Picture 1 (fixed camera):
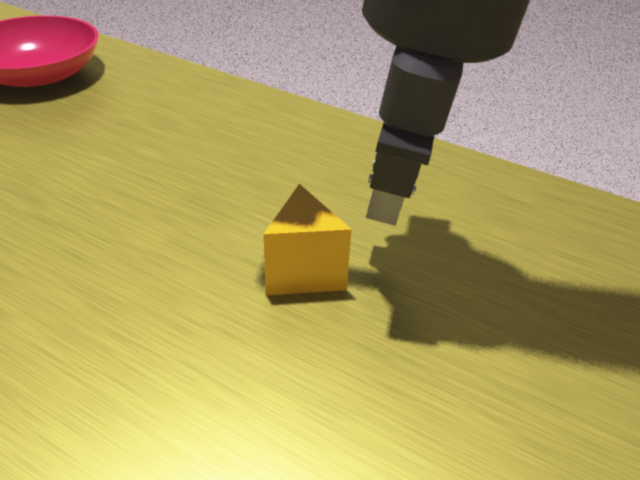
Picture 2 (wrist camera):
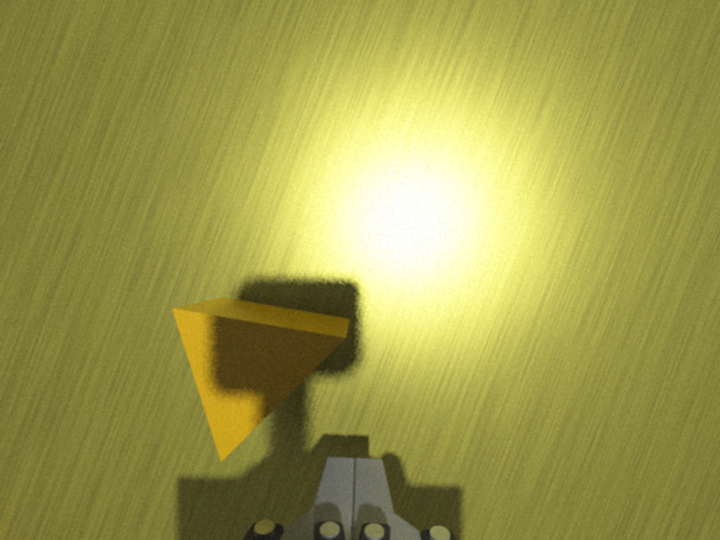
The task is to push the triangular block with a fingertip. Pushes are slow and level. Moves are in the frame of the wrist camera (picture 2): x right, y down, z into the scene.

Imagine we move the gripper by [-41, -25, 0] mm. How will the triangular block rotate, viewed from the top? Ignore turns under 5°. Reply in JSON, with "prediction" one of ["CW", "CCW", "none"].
{"prediction": "CW"}

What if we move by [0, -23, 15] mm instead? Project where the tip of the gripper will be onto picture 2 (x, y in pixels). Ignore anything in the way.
[354, 394]

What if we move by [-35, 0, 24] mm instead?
[260, 451]
